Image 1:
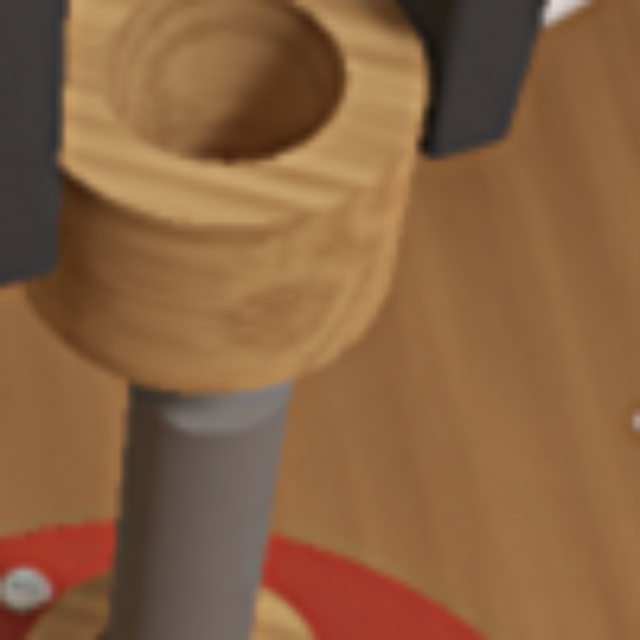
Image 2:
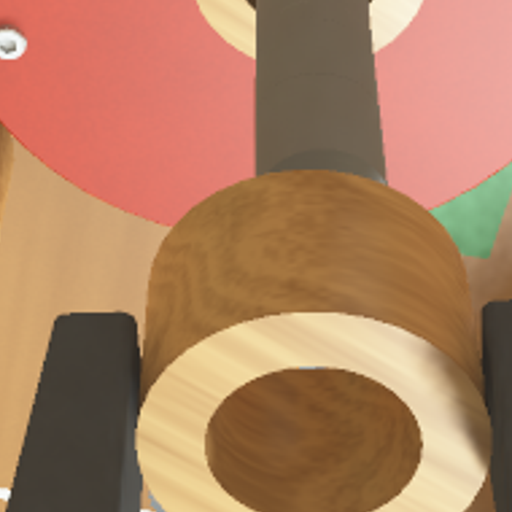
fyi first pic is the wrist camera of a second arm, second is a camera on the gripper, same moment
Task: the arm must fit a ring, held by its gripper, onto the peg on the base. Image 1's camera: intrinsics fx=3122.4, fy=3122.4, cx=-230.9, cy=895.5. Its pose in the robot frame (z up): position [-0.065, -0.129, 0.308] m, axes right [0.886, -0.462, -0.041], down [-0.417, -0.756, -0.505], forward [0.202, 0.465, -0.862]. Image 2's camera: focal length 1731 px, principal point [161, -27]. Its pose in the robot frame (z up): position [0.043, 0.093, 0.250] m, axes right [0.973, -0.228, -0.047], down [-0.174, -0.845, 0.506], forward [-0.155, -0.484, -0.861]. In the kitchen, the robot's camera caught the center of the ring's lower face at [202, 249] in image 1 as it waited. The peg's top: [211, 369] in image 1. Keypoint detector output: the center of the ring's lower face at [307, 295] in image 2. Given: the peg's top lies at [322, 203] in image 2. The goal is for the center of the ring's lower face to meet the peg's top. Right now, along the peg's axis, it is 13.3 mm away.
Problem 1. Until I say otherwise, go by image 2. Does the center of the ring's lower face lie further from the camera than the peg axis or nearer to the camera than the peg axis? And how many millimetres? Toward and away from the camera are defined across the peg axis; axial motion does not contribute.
Nearer, 0.6 mm

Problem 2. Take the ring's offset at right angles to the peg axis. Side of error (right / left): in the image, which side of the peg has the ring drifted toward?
Left

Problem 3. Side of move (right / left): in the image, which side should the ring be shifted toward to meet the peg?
Right

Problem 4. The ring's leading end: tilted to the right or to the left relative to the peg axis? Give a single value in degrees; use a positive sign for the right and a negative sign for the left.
0
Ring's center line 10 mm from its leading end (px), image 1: [213, 150]
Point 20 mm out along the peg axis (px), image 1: [235, 183]
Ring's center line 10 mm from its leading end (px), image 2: [310, 379]
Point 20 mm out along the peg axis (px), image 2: [330, 355]
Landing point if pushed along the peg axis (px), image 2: [303, 198]
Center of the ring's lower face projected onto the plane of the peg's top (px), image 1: [188, 369]
